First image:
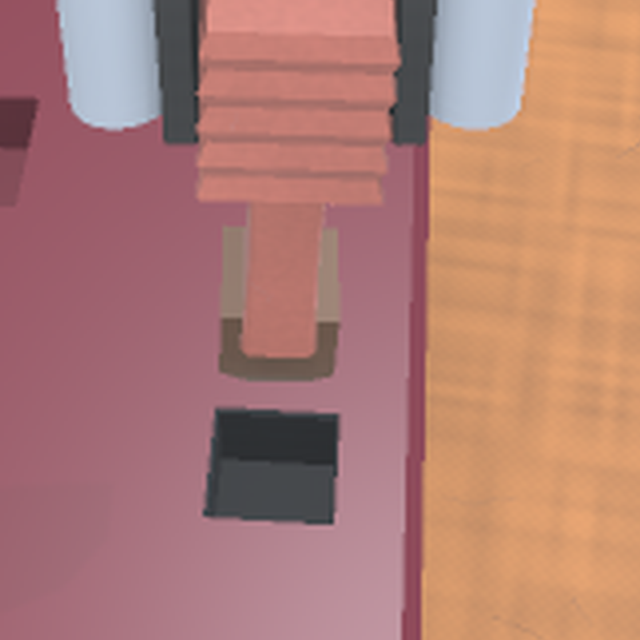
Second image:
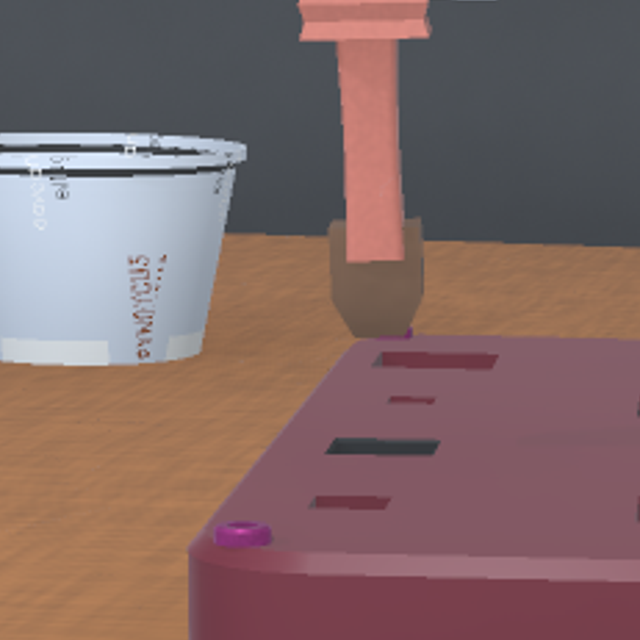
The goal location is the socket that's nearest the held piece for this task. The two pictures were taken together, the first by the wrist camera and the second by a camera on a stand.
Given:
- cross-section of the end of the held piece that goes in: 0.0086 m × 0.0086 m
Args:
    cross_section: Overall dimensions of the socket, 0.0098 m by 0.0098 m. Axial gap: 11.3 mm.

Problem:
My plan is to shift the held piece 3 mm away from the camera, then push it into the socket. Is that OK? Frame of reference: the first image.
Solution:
No. That move goes the wrong way. Tilt the held piece's top 2° left, pivoting on its tip. Twist it 4° clockwise, as seen from its top. Move the held piece 3 mm towards the camera. Then guide it straight in.
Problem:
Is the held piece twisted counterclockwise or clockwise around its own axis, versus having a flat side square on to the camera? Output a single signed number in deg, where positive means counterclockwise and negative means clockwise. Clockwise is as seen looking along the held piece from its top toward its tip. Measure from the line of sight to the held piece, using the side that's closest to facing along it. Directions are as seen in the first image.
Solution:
2
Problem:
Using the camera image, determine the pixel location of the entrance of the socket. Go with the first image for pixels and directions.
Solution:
(273, 464)
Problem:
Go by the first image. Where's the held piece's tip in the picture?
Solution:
(275, 355)
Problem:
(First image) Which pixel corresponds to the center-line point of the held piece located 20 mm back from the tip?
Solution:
(285, 189)
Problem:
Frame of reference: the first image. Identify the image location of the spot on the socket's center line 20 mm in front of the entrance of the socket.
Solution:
(270, 318)
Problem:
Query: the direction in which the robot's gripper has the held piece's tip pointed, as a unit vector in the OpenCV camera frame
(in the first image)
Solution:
[-0.02, 0.68, 0.73]
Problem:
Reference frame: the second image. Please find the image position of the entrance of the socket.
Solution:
(383, 446)
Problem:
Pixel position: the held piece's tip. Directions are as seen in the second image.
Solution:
(380, 334)
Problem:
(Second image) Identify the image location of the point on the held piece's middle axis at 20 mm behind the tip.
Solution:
(371, 123)
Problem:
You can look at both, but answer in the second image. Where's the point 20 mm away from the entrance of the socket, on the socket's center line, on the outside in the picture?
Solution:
(383, 240)
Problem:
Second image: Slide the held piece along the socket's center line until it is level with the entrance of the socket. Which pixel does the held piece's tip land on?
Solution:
(380, 451)
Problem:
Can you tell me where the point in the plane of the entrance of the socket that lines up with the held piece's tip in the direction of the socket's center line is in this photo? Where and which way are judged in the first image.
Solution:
(276, 435)
